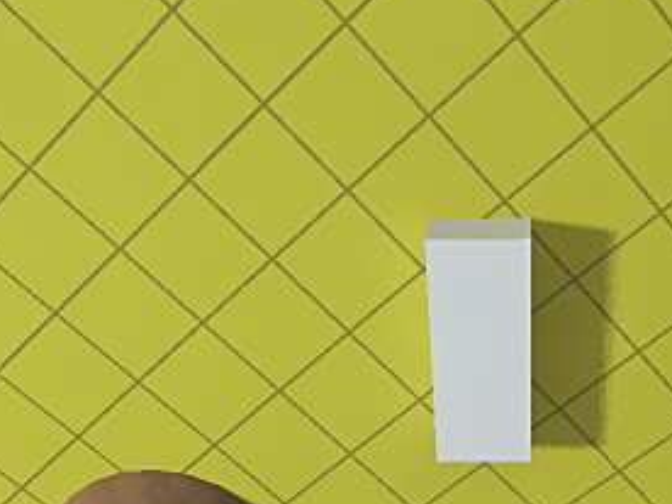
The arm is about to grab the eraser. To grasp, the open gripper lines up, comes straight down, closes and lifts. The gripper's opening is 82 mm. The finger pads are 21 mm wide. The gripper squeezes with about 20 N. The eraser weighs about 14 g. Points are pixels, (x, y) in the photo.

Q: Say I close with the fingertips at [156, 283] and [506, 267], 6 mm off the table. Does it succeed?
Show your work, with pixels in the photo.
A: Way in: a finger hits the eraser at [510, 321].
Answer: No
